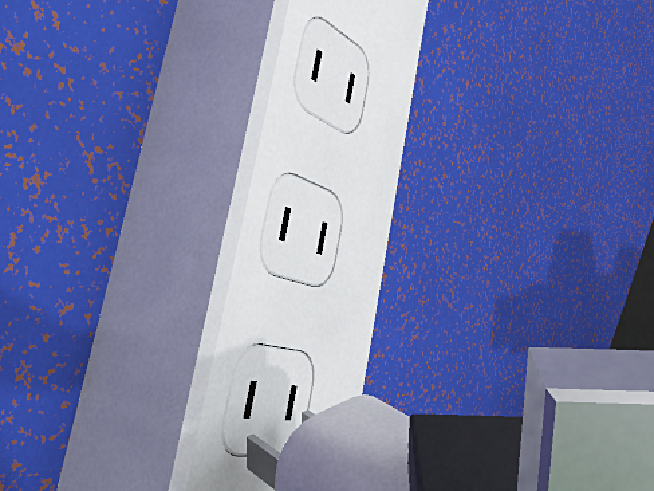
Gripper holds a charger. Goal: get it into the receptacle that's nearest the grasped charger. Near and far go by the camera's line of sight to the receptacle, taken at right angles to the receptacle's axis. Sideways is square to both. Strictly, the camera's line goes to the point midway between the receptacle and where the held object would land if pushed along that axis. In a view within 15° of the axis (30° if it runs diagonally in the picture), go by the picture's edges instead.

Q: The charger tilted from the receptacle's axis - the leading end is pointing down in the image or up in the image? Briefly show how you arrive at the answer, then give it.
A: Leading end at [276, 437]
10 mm back along its center line: [311, 460]
If it were straight, that would be at [319, 448]
The difference has a component of 14.1 px down in the image
At about 5.98 px/mm, that's 14.1 / 5.98 = 2.4 mm
Its tail end leans asin(2.4 / 10) = 14° that way, so its leading end points up in the image
Answer: up

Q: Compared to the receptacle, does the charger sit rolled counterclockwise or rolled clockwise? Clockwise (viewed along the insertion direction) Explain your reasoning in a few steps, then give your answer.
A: Across its leading end, its midline runs from [245, 451] to [306, 423]
Matched to the receptacle, that would run from [248, 434] to [303, 439]
So it's rolled about 26° counterclockwise
Answer: counterclockwise

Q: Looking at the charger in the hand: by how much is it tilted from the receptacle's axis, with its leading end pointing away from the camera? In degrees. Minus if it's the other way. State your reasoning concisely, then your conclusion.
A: Leading end at [276, 437]
10 mm back along its center line: [311, 460]
If it were straight, that would be at [319, 448]
The difference has a component of 3.9 px closer to the camera
At about 3.16 px/mm, that's 3.9 / 3.16 = 1.2 mm
Its tail end leans asin(1.2 / 10) = 7° that way, so its leading end points farther from the camera
Answer: 7

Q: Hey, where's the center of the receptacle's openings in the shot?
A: [271, 401]

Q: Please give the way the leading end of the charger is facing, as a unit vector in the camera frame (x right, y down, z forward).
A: [-0.69, -0.18, 0.70]

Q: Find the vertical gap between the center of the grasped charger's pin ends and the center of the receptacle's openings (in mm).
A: 3.9

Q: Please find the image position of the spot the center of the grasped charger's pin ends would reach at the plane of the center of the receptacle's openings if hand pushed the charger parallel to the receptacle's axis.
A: [260, 432]
